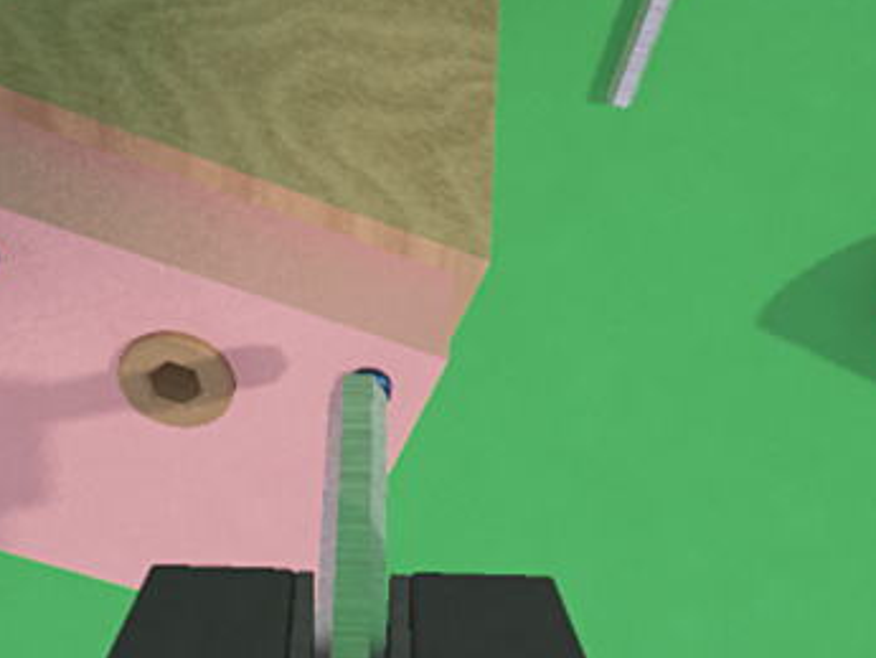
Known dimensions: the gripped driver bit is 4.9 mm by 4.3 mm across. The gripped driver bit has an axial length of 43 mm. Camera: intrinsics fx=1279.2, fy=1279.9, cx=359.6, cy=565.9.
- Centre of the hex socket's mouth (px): x=174, y=386
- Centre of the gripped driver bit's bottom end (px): x=357, y=393
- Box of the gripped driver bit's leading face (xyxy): [330, 371, 384, 414]
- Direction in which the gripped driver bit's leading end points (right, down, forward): [0.02, -0.67, 0.74]
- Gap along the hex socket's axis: 6 mm
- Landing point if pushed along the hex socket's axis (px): x=363, y=348
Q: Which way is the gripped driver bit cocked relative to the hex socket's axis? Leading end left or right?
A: Left
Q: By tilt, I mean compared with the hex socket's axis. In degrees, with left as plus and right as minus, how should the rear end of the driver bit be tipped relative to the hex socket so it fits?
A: +3°
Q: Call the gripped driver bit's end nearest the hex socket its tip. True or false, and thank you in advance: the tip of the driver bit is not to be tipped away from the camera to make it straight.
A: True
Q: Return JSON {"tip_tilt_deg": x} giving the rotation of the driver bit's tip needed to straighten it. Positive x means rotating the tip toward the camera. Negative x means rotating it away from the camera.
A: {"tip_tilt_deg": 7}
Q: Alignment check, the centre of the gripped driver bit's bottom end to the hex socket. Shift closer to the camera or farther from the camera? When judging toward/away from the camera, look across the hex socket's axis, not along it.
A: Farther
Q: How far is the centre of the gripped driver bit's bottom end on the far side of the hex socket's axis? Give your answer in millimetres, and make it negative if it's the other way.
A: -9
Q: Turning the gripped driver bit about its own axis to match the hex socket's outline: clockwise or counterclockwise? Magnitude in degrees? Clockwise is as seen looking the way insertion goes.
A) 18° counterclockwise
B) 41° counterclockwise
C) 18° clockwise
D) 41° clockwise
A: C
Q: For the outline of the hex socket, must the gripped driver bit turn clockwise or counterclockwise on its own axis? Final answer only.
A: Clockwise
